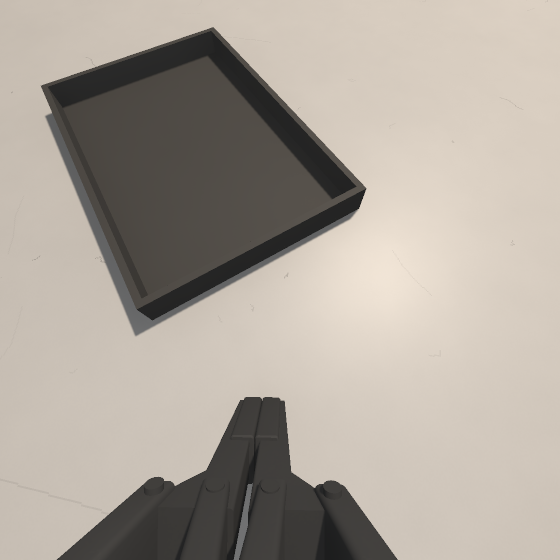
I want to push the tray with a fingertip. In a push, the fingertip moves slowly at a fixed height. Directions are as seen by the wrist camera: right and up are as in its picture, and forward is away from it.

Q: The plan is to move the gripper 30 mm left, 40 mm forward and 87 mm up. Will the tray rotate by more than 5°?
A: No

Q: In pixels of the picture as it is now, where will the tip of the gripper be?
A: [214, 234]

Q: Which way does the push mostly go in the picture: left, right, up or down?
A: up

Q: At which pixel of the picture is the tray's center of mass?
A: [191, 148]

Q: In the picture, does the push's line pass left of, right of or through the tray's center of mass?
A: Through it
